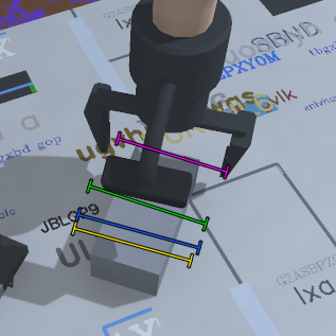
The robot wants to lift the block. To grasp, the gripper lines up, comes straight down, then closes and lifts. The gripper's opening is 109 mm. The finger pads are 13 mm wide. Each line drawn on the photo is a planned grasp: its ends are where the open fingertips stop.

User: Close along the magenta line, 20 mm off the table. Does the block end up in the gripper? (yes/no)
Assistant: no
